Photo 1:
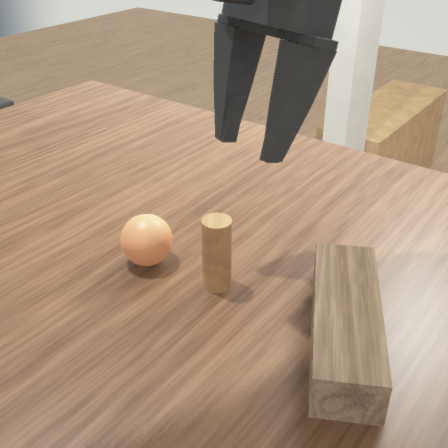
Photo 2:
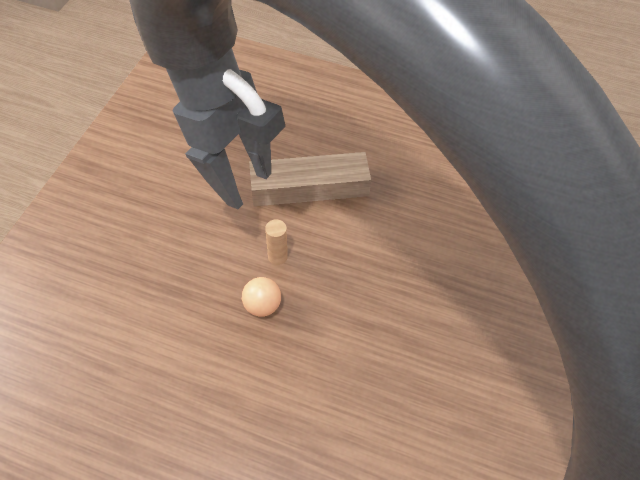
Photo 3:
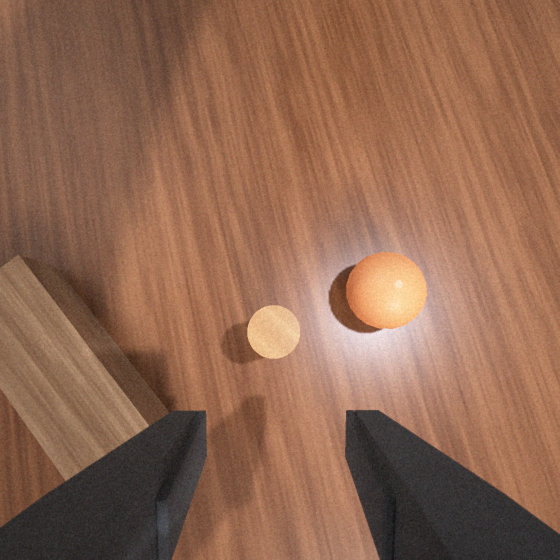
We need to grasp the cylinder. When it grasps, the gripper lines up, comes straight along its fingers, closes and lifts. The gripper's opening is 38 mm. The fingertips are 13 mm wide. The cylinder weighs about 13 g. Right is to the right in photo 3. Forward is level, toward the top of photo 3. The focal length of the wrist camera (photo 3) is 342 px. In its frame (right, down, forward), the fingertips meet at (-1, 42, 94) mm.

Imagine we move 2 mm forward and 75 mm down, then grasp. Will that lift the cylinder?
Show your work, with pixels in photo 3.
Open fingertips: (237, 389) and (314, 389)
Their height above the table: 27 mm
Way in: clear.
Between the pads: nothing. They close 10 mm to the side of it.
Answer: No.
